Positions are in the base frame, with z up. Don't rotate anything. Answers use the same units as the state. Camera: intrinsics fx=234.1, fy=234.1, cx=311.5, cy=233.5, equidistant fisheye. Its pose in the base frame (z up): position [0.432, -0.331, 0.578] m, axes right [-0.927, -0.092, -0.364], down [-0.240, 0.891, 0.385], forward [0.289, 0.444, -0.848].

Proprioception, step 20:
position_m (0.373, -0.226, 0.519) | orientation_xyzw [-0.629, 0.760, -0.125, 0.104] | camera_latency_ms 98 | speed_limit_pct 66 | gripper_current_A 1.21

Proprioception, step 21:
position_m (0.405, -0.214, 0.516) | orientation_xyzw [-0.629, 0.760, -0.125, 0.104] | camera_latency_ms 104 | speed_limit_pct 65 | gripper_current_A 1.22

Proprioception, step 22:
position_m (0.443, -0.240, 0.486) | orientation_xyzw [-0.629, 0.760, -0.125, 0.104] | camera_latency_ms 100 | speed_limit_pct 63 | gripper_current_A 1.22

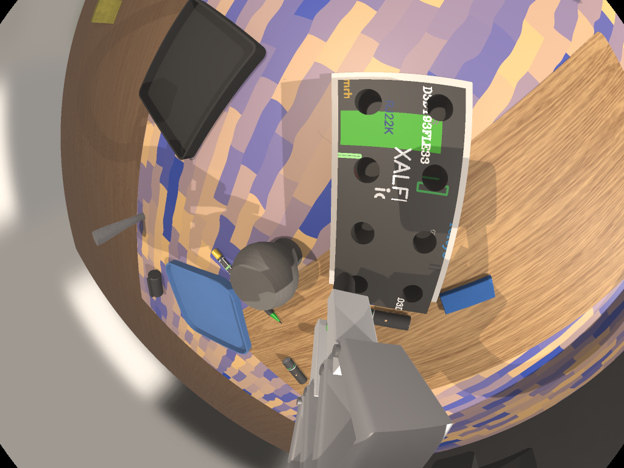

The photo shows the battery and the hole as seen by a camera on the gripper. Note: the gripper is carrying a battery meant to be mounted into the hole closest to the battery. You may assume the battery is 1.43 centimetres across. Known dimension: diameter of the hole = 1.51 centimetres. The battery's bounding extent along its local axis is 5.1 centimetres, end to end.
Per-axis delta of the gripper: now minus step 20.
(0.070, -0.014, -0.033)
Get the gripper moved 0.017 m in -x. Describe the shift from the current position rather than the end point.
(-0.017, 0.000, 0.000)
